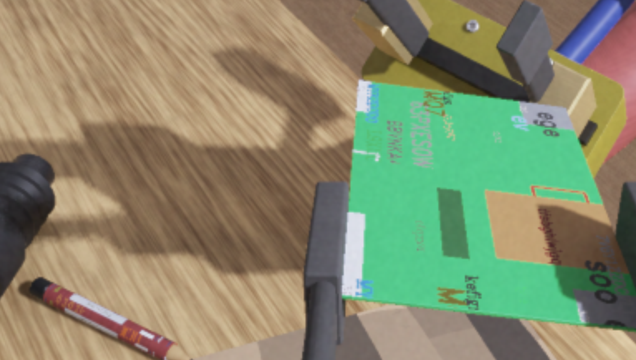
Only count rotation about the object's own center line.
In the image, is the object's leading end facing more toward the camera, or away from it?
Away
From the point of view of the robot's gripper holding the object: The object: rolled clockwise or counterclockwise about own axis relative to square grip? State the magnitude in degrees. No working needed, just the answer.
Clockwise, 8 degrees
